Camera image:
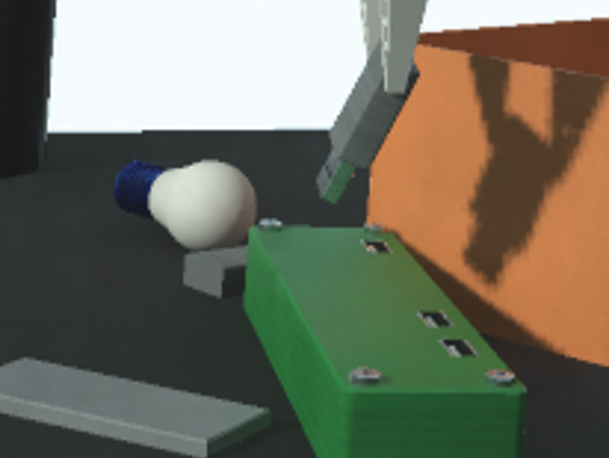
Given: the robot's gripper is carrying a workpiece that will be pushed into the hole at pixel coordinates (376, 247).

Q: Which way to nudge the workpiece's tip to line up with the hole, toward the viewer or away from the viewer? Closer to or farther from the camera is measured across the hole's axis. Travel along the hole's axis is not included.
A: away
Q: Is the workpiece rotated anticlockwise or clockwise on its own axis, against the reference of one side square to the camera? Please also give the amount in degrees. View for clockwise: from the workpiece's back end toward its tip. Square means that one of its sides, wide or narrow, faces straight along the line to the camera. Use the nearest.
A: Unclear from this view: probably between 1 degree clockwise and 28 degrees anticlockwise. A closer look or another angle would help.
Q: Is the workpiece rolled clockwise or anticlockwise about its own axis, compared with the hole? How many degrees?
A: Unclear from this view: somewhere between 11 degrees clockwise and 19 degrees anticlockwise. A closer look or another angle would help.
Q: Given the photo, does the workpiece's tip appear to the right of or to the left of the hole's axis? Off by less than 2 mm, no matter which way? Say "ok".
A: left
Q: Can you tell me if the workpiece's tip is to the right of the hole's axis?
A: no
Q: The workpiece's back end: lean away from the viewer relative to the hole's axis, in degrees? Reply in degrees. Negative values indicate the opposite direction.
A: -7
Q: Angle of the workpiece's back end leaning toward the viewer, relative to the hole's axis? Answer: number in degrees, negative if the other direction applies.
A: 7
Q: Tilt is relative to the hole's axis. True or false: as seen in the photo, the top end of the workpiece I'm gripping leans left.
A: False
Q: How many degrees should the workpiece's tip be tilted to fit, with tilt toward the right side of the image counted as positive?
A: 23°
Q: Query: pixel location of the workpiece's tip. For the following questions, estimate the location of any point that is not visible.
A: (325, 192)
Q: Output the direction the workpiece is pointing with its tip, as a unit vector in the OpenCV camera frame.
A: [-0.48, 0.86, 0.17]
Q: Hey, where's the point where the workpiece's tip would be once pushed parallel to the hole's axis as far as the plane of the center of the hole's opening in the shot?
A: (320, 270)
